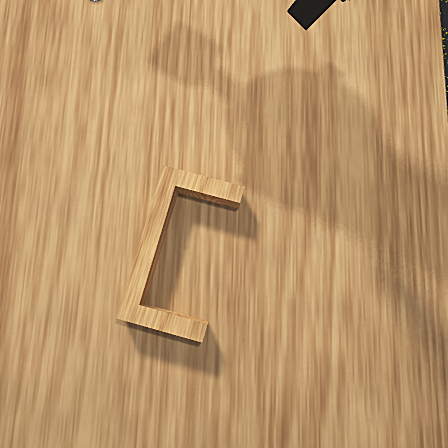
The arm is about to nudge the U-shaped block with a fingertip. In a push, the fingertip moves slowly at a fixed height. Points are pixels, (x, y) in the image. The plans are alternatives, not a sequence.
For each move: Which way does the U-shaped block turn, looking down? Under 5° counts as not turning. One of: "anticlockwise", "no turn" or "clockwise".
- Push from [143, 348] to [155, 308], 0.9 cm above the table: no turn
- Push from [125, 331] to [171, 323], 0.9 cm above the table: anticlockwise
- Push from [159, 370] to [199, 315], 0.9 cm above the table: anticlockwise
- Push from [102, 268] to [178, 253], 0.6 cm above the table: anticlockwise
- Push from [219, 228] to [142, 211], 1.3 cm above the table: anticlockwise
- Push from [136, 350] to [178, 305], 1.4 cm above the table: anticlockwise
